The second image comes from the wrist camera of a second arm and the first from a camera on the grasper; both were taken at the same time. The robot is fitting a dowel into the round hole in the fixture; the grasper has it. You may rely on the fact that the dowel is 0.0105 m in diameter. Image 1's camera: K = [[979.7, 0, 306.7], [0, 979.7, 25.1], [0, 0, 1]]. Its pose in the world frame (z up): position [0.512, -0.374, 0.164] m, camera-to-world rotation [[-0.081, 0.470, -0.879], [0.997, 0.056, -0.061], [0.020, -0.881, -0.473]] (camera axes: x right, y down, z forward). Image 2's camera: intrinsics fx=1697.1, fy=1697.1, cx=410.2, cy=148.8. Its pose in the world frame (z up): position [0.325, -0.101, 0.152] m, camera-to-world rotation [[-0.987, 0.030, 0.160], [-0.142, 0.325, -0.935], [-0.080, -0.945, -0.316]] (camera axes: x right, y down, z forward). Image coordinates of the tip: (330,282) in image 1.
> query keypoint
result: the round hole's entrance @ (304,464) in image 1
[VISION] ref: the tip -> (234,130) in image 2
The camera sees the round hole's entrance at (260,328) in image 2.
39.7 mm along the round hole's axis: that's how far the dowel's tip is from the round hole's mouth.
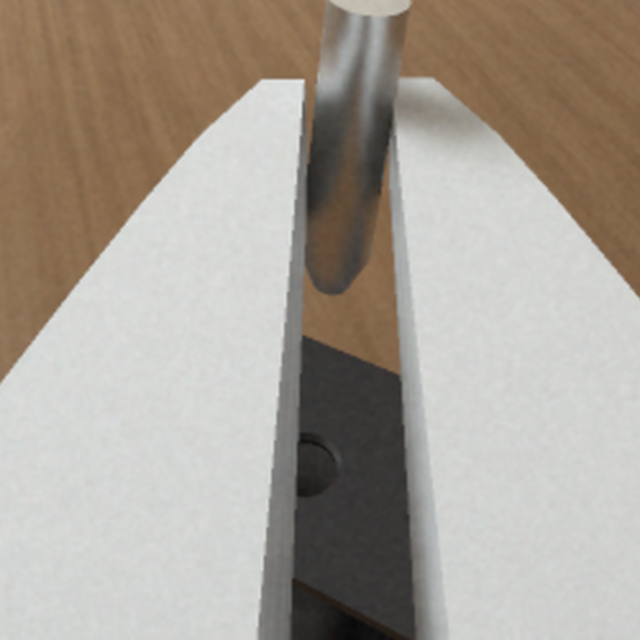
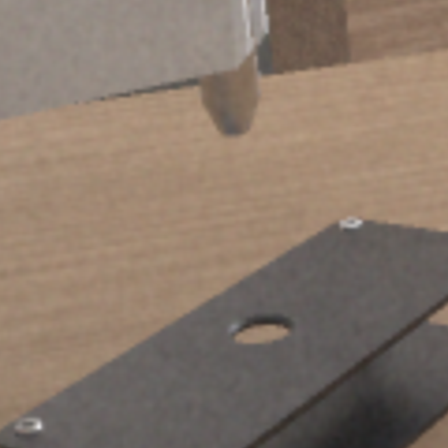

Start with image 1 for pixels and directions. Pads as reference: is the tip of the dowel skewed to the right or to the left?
left
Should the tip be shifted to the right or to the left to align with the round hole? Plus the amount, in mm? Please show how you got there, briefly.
Tip at (330,282), round hole at (304,464)
Gap along the axis ≈ 39.7 mm
Pushed straight in, it lands at (323,463)
Its miss has a component of 18.6 px to the right
Scale that way ≈ 6.04 px/mm
Offset = 18.6 / 6.04 = 3.1 mm
=> 3.1 mm left
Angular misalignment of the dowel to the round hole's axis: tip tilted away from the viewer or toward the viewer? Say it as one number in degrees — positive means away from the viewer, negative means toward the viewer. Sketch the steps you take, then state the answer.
Tip at (330,282)
30 mm back along its center line: (353,109)
If it were straight, that would be at (337,110)
The difference has a component of 2.2 px away from the viewer
At about 4.14 px/mm, that's 2.2 / 4.14 = 0.5 mm
Its upper end leans asin(0.5 / 30) = 1° that way, so its tip points toward the viewer
=> -1
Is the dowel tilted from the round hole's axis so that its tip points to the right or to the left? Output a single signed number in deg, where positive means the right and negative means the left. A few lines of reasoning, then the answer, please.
Tip at (330,282)
30 mm back along its center line: (353,109)
If it were straight, that would be at (337,110)
The difference has a component of 16.1 px to the right
At about 7.57 px/mm, that's 16.1 / 7.57 = 2.1 mm
Its upper end leans asin(2.1 / 30) = 4° that way, so its tip points to the left
=> -4
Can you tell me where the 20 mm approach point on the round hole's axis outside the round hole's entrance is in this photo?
(306,378)
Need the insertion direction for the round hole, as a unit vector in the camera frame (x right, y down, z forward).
[-0.02, 0.88, 0.47]
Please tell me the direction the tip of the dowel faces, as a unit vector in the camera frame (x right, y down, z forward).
[-0.09, 0.88, 0.46]
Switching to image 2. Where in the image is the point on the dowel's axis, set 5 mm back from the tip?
(231,104)
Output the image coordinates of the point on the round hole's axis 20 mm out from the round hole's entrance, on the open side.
(249,228)
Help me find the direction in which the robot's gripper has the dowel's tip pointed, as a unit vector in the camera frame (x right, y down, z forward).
[0.07, 0.92, 0.38]
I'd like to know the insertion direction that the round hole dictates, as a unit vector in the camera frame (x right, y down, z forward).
[0.08, 0.95, 0.32]
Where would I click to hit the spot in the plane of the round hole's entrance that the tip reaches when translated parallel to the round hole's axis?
(259,335)
